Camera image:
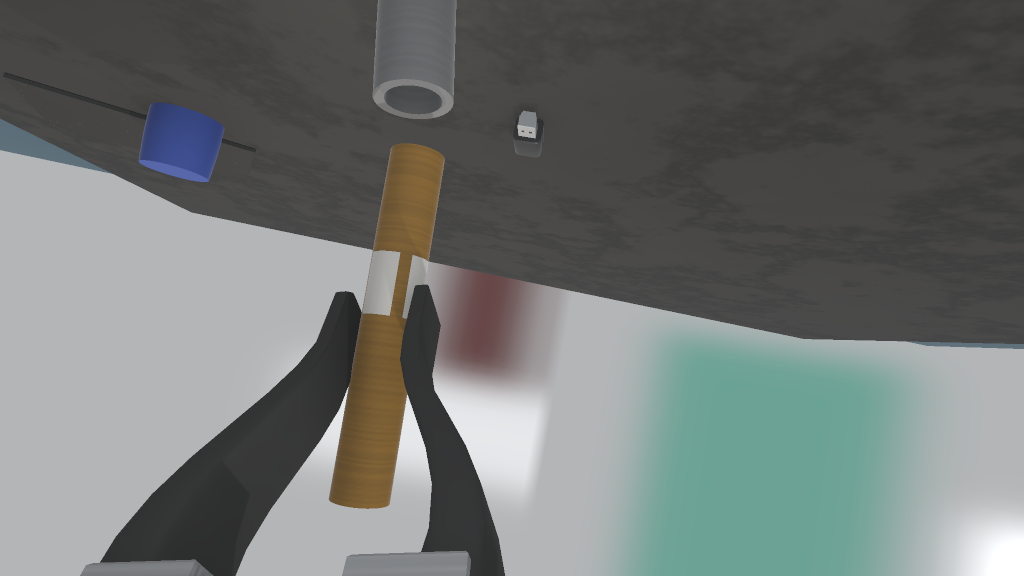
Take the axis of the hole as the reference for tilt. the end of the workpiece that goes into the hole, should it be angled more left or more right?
left
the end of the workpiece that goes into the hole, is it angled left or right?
right
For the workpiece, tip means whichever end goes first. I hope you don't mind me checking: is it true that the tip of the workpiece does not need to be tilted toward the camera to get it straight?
Yes
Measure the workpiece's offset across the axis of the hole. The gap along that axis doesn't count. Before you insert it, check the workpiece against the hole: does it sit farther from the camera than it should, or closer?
Farther
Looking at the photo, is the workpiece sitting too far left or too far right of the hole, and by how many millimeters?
Too far right, 1.7 mm
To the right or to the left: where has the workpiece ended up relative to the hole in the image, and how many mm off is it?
To the right, 1.7 mm
